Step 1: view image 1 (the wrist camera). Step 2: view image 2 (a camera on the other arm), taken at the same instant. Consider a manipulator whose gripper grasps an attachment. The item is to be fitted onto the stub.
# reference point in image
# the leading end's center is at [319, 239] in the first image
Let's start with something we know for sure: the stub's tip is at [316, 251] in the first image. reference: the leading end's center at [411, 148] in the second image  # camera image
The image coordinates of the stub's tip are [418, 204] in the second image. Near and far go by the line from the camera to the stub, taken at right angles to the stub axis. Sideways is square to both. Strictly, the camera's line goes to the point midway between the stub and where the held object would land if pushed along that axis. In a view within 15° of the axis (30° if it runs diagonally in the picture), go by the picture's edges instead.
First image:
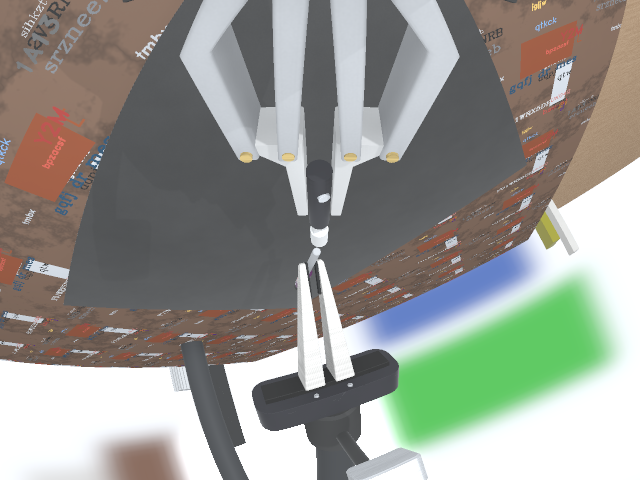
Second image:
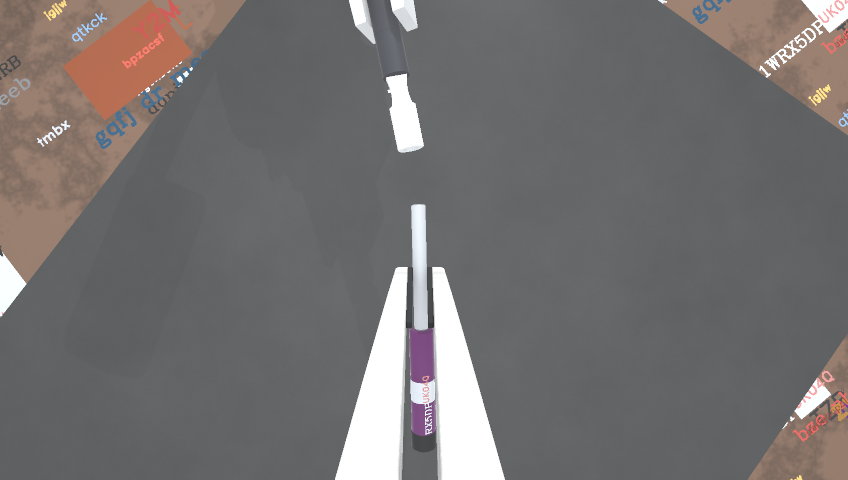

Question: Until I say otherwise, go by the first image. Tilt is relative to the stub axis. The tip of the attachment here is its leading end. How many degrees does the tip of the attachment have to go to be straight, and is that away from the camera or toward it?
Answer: 5.5°, toward the camera
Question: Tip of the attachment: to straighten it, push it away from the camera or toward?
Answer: Toward
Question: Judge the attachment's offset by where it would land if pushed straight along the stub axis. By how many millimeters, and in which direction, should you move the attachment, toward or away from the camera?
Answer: 1.3 mm away from the camera
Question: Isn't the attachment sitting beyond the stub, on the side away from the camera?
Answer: No
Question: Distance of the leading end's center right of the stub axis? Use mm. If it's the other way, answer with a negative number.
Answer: -2.2
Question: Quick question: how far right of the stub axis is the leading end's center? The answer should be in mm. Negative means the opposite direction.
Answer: -2.2
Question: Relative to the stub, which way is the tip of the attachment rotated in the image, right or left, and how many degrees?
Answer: Right, 8.7 degrees
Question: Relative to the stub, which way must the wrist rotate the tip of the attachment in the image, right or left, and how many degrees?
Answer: Left, 8.7 degrees
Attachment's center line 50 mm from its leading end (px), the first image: [319, 204]
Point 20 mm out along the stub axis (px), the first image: [321, 241]
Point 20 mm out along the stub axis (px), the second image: [417, 157]
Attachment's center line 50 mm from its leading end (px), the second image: [387, 30]
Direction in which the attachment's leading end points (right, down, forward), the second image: [0.20, 0.98, 0.04]
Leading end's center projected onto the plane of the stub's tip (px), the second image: [412, 204]
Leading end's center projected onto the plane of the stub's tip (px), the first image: [313, 251]
